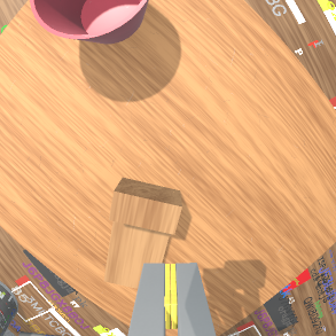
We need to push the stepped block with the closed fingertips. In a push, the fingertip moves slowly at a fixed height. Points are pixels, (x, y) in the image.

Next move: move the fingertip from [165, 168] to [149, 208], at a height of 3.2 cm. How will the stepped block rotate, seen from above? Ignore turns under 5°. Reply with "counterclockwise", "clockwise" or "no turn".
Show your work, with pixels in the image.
In the image, it goes mostly down.
The center of mass is at [141, 227]. Projected to the push's height, it's at [139, 235].
The push's line passes through the center of mass.
Pushing down, through the center of mass, slides it with almost no turn.
Answer: no turn
